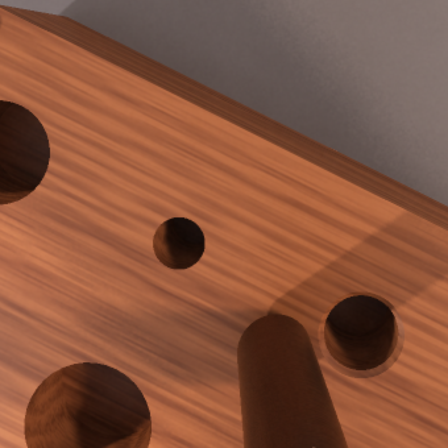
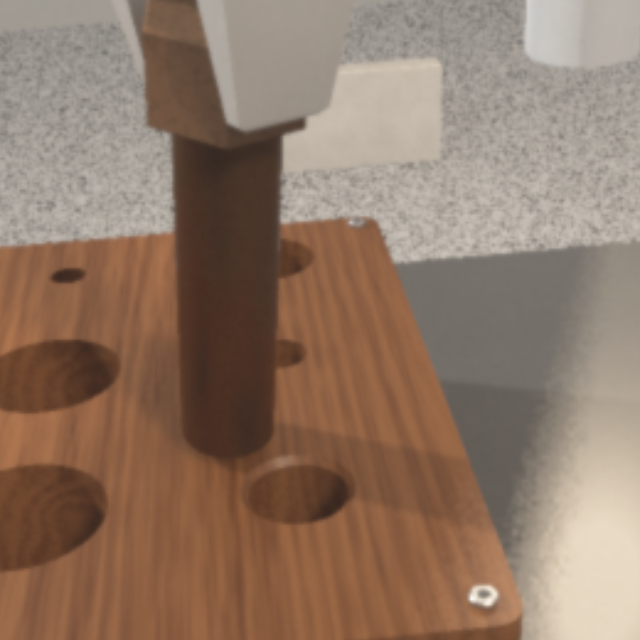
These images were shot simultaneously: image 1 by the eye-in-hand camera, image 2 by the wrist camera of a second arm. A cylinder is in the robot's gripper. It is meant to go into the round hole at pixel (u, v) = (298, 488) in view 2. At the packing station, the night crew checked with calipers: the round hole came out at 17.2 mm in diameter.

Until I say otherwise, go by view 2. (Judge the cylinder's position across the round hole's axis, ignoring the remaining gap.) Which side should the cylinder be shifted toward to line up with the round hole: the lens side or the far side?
the lens side
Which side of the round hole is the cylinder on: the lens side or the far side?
the far side
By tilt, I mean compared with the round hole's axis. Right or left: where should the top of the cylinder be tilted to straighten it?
left
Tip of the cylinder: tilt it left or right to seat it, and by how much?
Right by 5°
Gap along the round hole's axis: 3.0 mm
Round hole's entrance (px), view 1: [361, 335]
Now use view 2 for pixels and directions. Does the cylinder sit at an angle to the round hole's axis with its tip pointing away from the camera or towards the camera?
Away
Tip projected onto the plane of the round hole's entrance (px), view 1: [275, 346]
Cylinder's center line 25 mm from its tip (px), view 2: [227, 313]
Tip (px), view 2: [228, 426]
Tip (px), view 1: [274, 351]
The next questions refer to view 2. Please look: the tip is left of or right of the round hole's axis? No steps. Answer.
Left
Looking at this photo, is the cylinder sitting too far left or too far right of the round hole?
It's sitting too far left.
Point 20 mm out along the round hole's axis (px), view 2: [291, 387]
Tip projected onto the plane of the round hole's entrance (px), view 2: [229, 440]
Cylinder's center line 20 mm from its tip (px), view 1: [283, 394]
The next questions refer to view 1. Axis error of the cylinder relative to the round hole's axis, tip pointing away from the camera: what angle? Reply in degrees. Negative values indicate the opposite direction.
1
